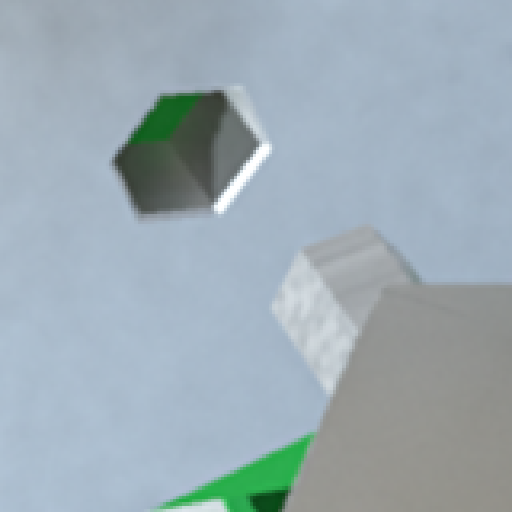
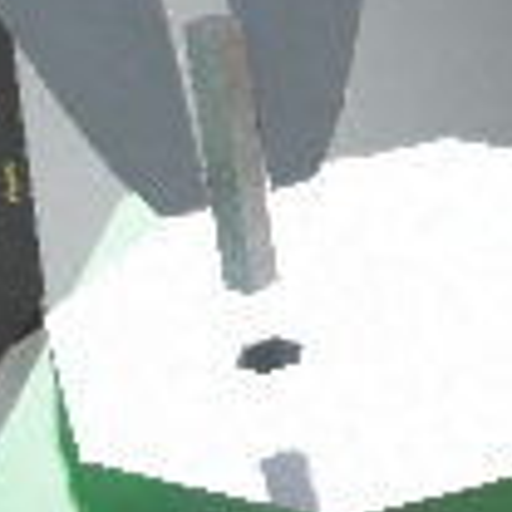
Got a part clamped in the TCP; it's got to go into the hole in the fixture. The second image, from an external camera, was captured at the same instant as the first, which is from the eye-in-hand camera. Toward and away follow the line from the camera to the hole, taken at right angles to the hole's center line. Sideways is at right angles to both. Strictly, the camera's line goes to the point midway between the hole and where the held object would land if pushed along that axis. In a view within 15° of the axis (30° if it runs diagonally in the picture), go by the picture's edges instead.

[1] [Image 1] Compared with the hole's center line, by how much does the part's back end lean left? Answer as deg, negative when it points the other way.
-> 1
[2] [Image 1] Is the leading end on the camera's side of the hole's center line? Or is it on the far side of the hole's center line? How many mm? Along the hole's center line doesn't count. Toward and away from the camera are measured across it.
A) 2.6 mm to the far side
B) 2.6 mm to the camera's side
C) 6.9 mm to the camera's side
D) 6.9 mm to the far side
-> A
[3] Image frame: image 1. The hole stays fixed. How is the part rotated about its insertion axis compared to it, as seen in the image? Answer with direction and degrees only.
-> counterclockwise 17 degrees
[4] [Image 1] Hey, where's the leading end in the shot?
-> [338, 282]
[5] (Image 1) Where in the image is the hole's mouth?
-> [191, 155]
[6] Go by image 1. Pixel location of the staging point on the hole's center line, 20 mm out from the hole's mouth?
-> [335, 355]
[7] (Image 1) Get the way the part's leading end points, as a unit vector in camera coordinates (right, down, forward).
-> [-0.46, -0.65, 0.60]
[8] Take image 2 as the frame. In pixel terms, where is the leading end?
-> [250, 279]
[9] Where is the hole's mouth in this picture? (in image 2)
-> [269, 354]
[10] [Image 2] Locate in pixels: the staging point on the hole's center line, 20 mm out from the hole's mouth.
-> [254, 220]
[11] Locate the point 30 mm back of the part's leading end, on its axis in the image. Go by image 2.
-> [219, 73]
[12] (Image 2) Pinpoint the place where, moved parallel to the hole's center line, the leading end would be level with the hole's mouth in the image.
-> [260, 369]
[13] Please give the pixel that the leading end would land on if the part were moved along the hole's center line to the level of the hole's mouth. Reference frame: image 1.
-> [244, 156]
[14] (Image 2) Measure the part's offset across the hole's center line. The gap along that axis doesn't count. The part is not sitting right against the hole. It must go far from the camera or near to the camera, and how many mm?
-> Far from the camera, by 3.4 mm.
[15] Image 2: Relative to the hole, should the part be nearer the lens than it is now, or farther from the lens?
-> Farther
